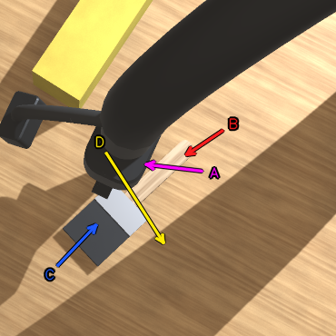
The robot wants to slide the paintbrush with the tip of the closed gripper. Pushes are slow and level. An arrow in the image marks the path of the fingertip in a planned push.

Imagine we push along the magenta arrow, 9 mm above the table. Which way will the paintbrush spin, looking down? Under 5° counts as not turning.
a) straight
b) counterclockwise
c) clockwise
b
